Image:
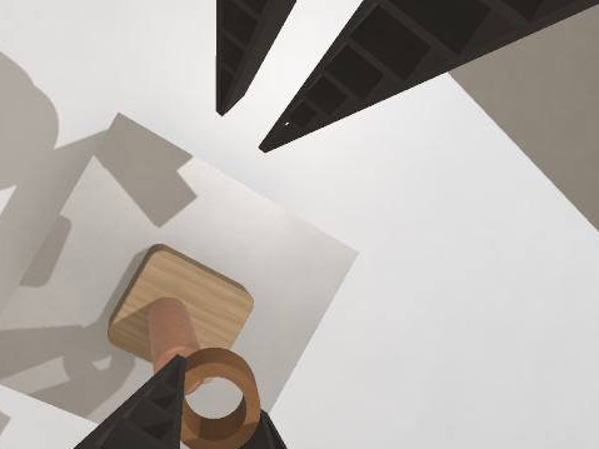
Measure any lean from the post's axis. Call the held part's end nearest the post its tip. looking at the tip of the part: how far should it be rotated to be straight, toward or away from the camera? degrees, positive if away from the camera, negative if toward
-6.8°
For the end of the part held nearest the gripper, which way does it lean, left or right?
left
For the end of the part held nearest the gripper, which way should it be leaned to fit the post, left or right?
right
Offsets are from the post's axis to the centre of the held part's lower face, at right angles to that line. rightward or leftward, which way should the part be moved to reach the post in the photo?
leftward
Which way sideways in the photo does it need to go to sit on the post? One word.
left
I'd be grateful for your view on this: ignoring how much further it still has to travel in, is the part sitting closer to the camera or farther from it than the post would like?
farther
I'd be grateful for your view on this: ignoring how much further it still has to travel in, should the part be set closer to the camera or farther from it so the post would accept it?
closer
